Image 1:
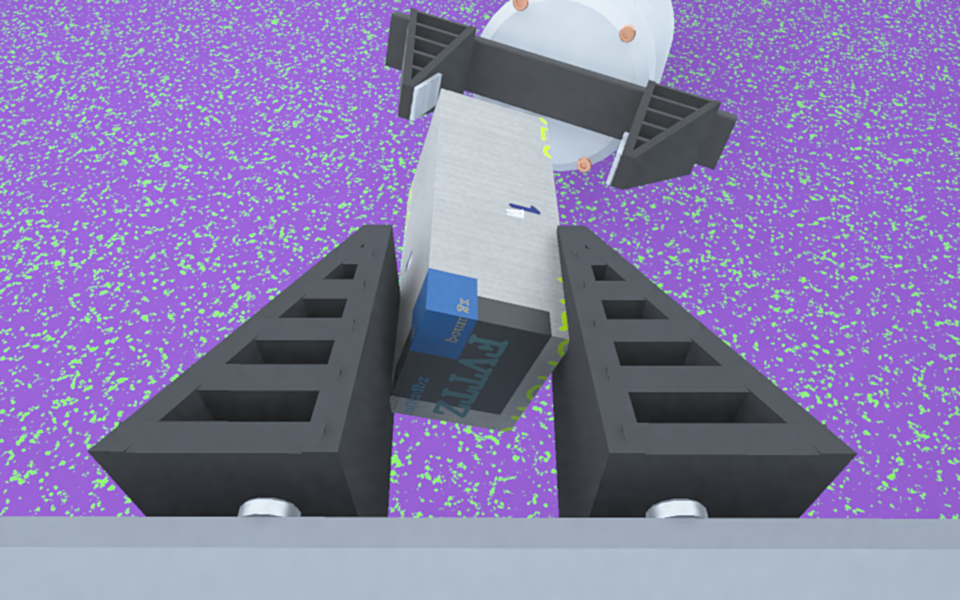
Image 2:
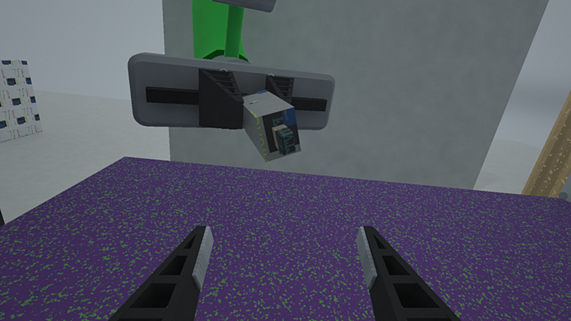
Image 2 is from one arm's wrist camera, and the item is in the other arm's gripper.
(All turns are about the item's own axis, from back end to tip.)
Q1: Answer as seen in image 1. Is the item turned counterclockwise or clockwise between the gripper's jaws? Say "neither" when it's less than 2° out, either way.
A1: Clockwise
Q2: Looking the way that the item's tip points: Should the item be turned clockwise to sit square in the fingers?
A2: No
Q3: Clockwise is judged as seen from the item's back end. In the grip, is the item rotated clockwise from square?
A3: Yes
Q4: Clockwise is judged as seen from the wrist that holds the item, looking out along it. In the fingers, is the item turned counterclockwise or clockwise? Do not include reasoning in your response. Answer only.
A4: Clockwise
